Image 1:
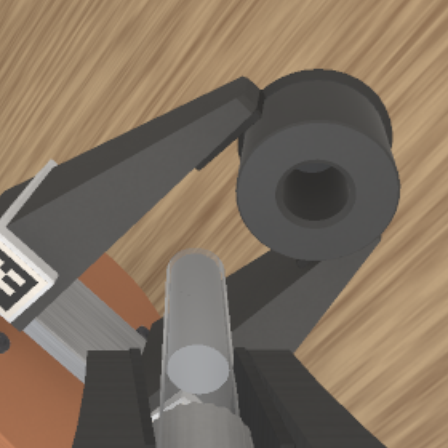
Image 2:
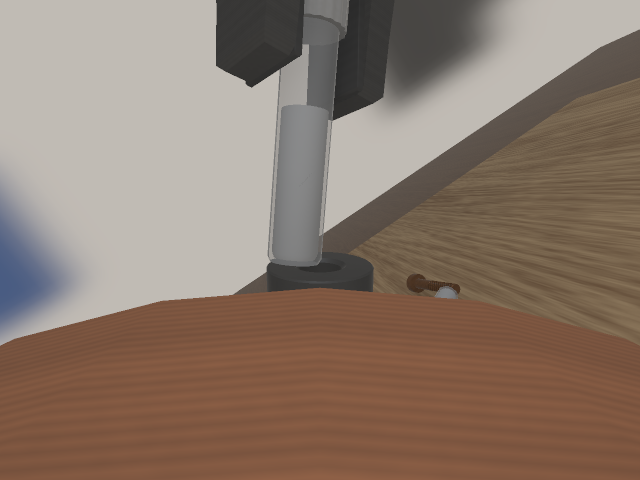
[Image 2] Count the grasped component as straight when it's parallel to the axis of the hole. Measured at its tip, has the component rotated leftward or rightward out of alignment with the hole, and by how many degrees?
Leftward, 4.7°
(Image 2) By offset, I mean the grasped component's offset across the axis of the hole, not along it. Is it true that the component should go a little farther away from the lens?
Yes
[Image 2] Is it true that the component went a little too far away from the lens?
No
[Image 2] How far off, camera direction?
22.5 mm too close to the camera.
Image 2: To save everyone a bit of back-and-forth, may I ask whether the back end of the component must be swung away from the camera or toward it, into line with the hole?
Toward
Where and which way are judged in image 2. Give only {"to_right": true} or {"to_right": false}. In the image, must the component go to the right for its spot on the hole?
{"to_right": true}
